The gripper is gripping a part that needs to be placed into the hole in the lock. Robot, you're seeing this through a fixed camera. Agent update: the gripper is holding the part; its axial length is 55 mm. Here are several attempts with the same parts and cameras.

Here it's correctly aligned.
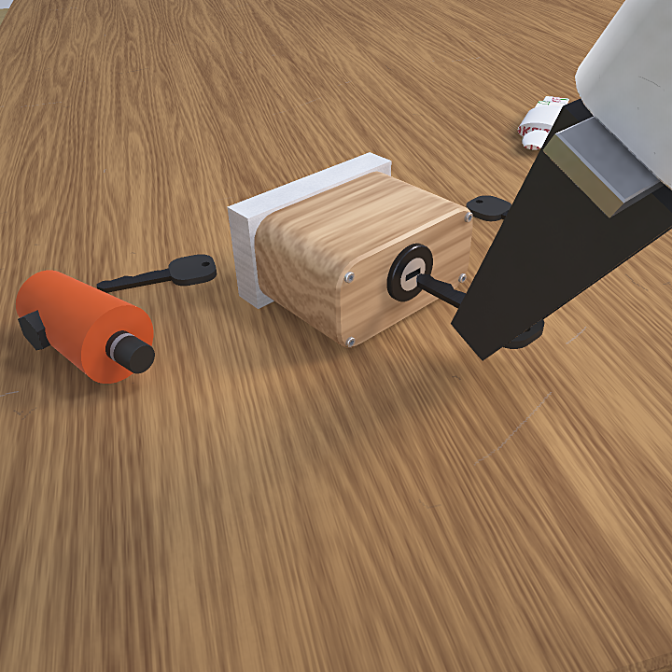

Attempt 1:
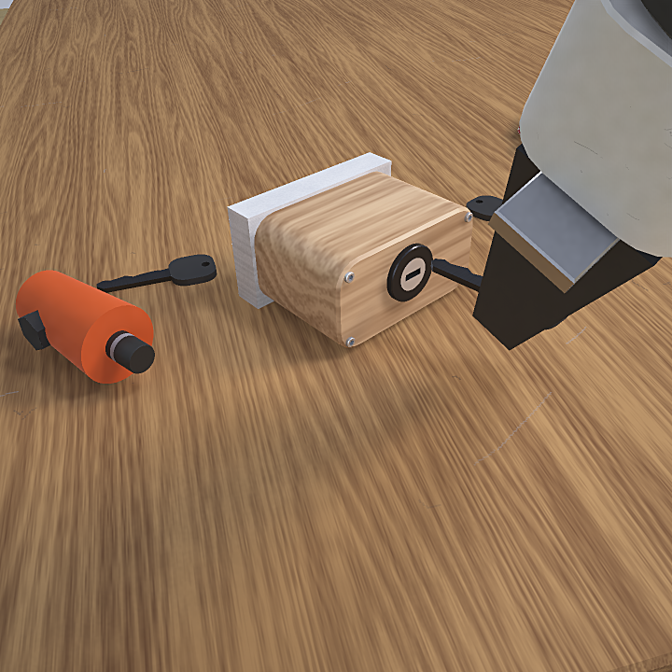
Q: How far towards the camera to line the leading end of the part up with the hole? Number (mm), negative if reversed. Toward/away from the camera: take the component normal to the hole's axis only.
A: -6.2

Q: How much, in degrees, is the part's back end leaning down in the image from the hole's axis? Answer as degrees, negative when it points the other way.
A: -2

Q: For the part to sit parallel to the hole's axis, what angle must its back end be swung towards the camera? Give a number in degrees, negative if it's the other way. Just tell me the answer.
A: 3

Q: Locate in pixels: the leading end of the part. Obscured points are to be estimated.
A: (433, 262)

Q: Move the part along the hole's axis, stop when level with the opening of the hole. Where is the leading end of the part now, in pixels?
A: (414, 252)

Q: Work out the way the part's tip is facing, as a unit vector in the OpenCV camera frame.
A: [-0.71, -0.41, 0.58]

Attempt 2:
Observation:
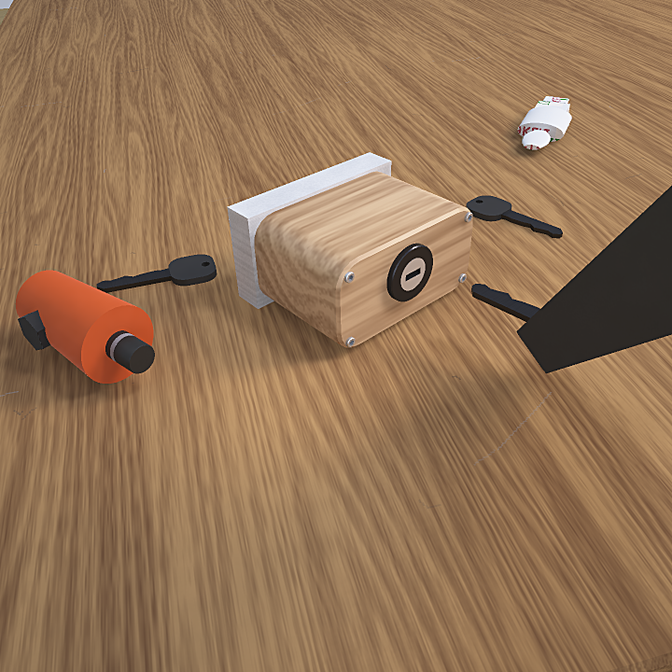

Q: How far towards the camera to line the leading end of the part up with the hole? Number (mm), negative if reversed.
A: 8.4

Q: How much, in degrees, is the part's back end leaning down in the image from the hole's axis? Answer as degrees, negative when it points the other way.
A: -2

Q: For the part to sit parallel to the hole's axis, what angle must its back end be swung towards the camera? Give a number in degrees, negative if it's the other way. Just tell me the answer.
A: -1

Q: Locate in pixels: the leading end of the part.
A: (473, 287)

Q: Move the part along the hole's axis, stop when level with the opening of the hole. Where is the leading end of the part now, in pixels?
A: (430, 265)

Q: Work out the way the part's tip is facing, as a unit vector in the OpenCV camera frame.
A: [-0.66, -0.41, 0.63]

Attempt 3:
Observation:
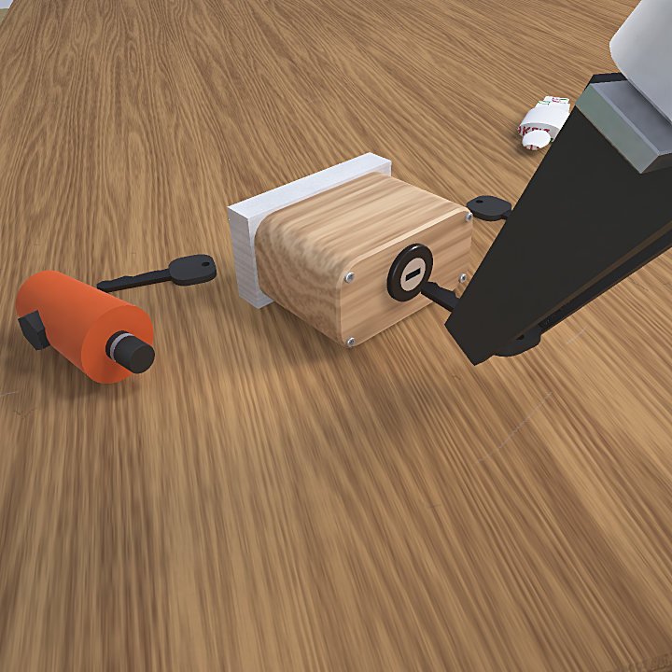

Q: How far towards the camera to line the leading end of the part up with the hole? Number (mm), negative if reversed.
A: -2.8

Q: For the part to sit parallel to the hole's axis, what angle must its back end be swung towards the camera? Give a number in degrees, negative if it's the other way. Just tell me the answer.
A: -11

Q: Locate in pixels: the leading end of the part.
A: (424, 284)

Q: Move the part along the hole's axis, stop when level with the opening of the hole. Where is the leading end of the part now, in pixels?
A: (407, 275)

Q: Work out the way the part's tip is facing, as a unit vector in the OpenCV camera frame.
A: [-0.52, -0.43, 0.74]

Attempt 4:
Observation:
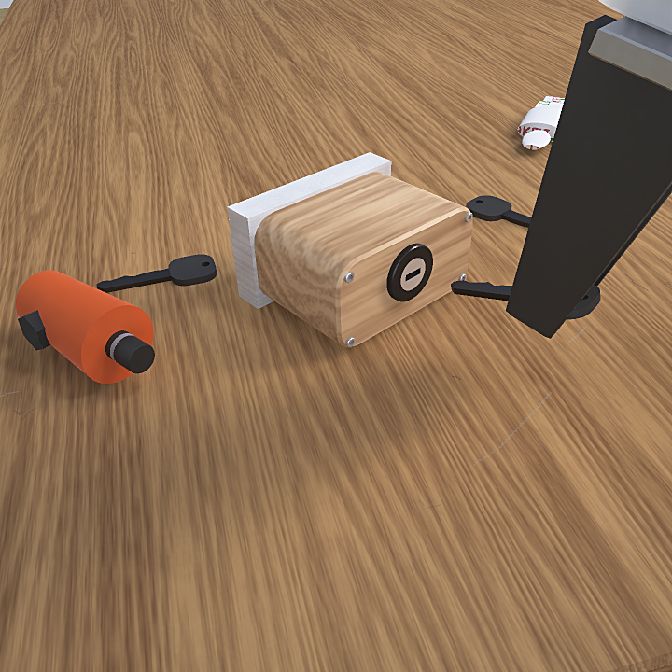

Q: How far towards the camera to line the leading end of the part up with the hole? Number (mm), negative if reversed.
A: 0.1

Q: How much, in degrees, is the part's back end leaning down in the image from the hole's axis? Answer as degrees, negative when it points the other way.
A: -17

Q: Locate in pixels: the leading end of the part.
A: (452, 285)

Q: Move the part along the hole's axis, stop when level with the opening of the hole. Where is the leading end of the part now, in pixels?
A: (416, 267)

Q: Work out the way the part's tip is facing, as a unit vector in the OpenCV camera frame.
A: [-0.76, -0.15, 0.64]

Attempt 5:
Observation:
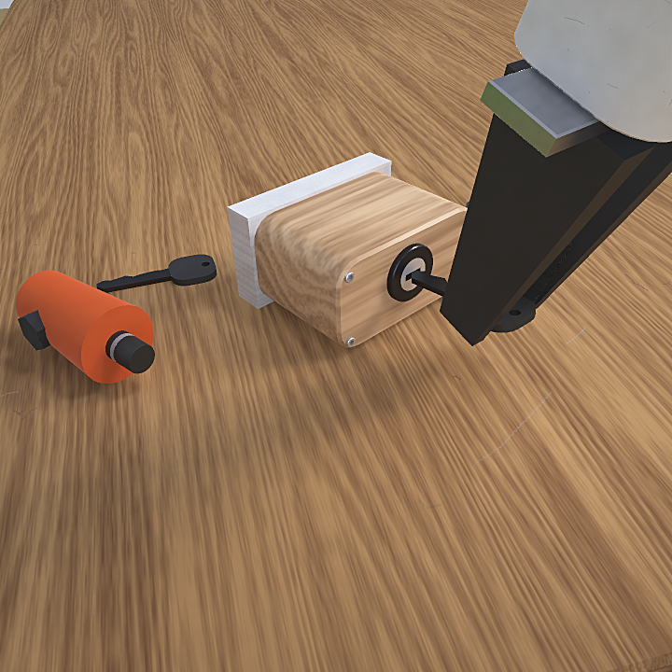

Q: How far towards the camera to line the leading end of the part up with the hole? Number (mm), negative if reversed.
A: -0.1

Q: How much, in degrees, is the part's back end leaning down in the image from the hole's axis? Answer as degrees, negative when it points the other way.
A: -4

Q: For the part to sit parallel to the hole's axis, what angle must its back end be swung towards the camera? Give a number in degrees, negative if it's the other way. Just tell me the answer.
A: -7

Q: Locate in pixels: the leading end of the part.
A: (413, 274)

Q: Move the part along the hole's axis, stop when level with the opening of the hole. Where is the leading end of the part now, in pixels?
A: (413, 274)

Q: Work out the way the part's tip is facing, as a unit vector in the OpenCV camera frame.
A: [-0.62, -0.36, 0.70]

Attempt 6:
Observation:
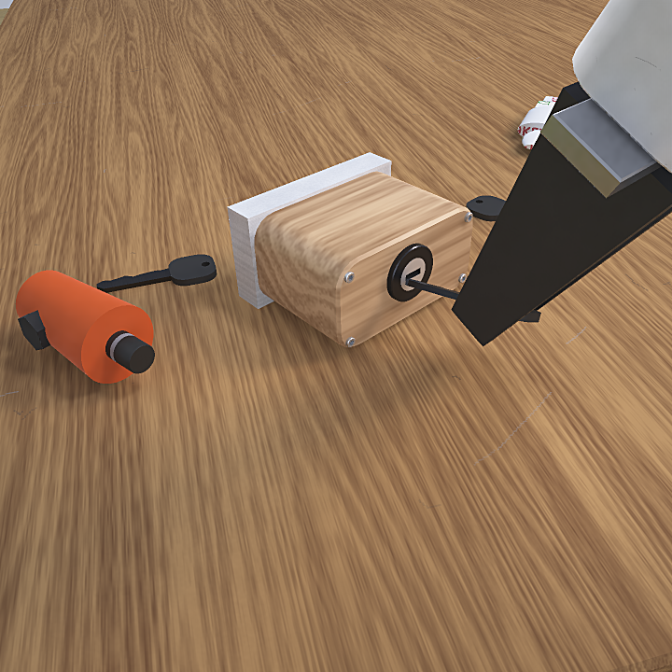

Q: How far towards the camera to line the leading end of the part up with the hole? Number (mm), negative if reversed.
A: -1.7

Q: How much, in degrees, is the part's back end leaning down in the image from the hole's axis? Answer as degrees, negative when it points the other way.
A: -10

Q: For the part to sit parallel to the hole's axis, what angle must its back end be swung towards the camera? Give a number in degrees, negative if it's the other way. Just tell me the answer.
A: 1

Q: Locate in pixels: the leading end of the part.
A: (407, 281)

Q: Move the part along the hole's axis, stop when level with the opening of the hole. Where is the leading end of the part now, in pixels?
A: (406, 281)

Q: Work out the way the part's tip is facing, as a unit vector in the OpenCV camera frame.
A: [-0.75, -0.28, 0.60]

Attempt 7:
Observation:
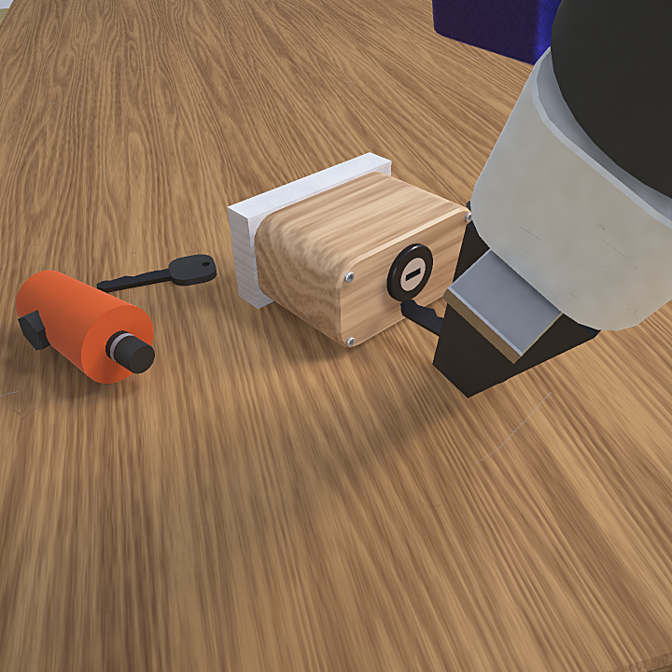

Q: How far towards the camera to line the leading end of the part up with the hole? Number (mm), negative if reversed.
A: -0.2

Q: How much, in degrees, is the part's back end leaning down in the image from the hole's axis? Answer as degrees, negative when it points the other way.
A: 0

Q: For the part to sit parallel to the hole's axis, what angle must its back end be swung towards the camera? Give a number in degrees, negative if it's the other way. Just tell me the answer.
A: 0

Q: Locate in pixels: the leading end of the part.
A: (403, 303)

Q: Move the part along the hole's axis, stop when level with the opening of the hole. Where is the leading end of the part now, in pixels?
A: (398, 300)

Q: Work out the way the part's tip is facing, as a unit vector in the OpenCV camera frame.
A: [-0.66, -0.44, 0.61]
